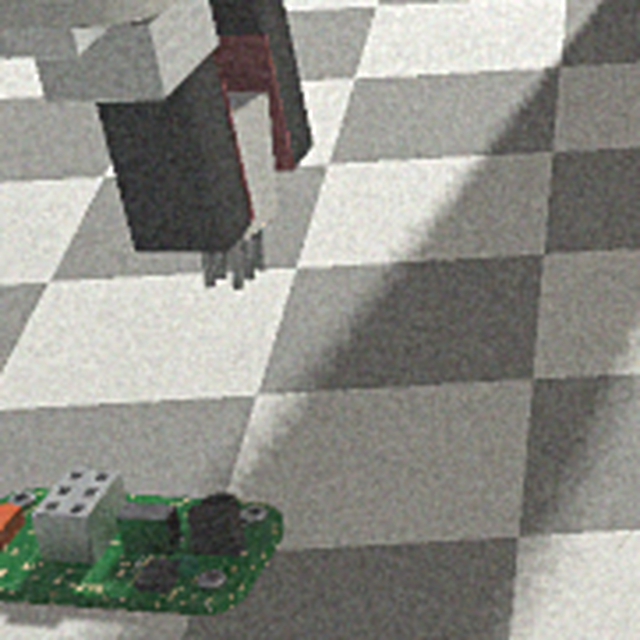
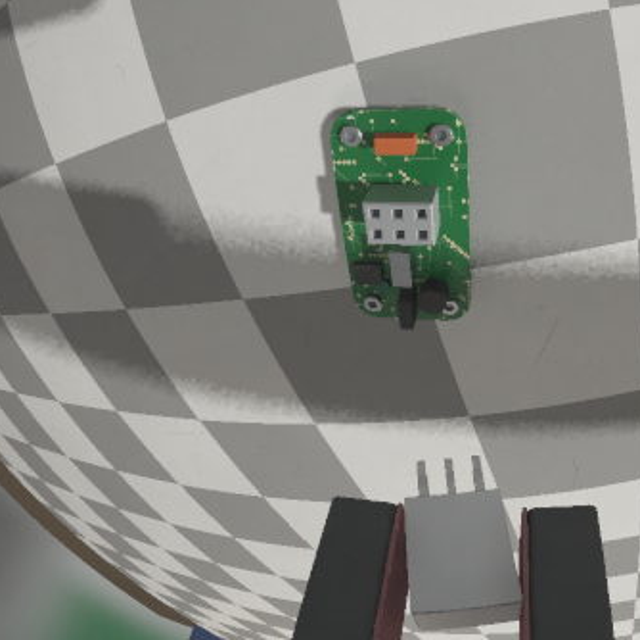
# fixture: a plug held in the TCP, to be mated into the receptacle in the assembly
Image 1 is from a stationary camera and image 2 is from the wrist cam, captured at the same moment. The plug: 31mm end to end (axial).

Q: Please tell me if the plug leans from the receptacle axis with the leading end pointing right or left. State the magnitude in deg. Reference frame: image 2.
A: 10° left
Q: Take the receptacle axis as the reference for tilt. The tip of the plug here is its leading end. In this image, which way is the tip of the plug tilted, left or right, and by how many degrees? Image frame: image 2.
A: Left, 10 degrees
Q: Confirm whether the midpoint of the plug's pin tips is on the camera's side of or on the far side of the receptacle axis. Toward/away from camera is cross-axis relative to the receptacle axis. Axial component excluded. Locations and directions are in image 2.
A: far side
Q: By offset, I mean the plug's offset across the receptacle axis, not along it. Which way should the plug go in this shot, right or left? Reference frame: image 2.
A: It should go left.
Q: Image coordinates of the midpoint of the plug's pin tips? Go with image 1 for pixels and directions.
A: [235, 278]
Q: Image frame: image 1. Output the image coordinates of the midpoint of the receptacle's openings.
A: [76, 491]
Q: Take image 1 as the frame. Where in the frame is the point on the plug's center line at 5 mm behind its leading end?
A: [233, 250]
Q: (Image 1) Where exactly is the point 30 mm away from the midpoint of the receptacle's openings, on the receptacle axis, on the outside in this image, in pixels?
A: [40, 346]
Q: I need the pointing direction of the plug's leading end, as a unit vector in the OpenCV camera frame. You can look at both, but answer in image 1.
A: [0.01, 0.93, 0.36]
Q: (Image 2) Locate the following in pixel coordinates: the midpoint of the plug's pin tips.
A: [449, 467]
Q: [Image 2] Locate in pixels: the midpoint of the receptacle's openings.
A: [398, 224]
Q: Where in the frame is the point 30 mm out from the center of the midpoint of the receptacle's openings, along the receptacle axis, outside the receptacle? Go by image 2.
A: [365, 311]
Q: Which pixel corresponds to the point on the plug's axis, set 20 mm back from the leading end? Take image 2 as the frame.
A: [460, 560]
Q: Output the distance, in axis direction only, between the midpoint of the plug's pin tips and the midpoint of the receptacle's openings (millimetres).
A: 38
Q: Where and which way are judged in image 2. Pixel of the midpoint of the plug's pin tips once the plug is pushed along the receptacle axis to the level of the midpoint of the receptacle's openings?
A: [462, 340]
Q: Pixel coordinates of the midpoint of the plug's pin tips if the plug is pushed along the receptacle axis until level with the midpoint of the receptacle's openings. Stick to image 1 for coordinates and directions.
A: [270, 462]
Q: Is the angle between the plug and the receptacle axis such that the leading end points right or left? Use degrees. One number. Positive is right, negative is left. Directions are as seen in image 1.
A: -5
